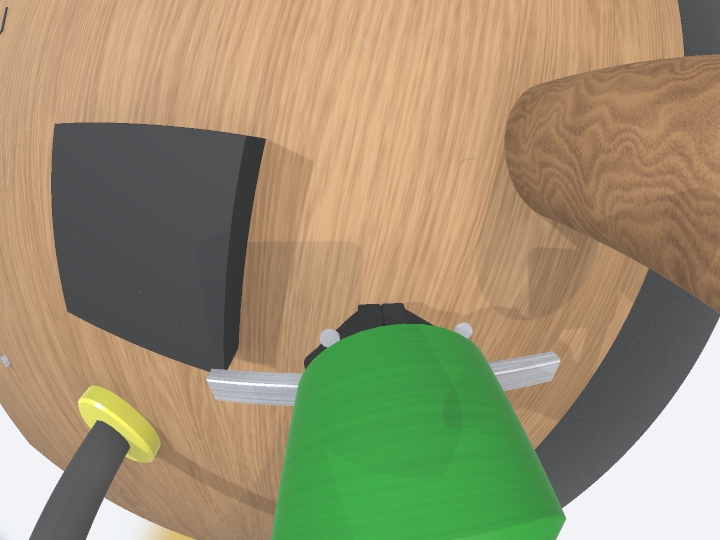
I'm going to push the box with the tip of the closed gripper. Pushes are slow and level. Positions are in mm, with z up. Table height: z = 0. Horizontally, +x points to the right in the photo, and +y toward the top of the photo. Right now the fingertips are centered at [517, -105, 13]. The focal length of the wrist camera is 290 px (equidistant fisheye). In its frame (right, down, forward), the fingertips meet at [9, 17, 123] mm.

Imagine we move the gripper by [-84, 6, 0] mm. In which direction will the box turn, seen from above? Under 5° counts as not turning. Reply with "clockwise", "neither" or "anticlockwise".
clockwise

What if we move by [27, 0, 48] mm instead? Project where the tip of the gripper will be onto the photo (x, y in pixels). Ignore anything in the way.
[481, 386]
